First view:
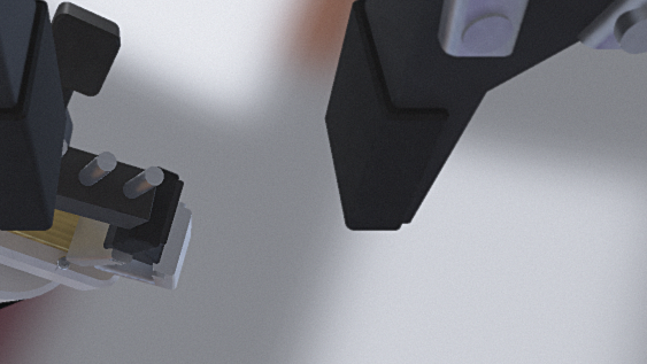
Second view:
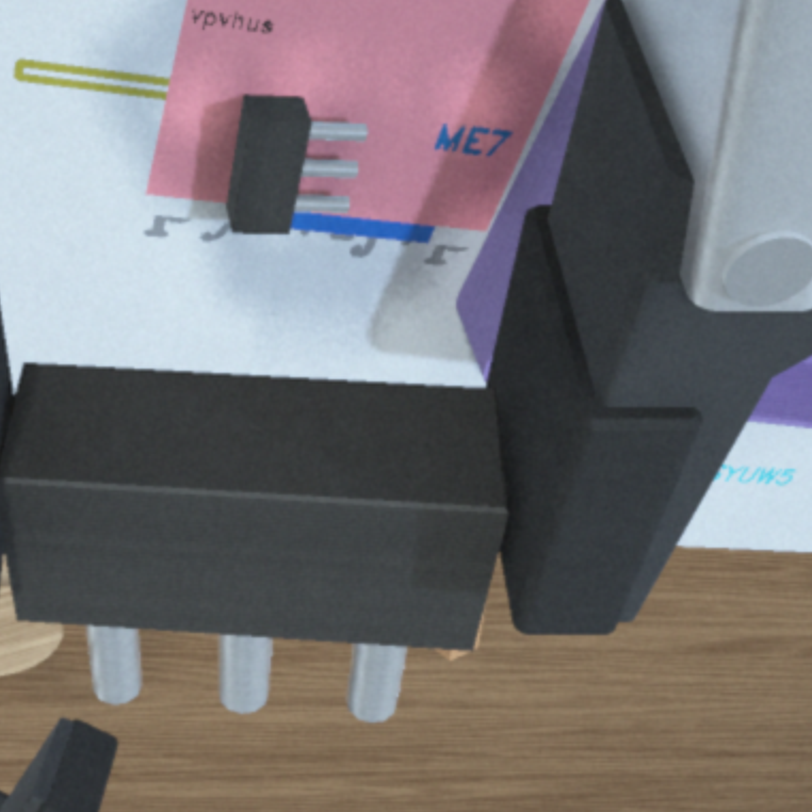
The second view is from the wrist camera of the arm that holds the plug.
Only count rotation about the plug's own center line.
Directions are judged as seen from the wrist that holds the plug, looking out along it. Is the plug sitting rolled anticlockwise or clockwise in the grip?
Clockwise
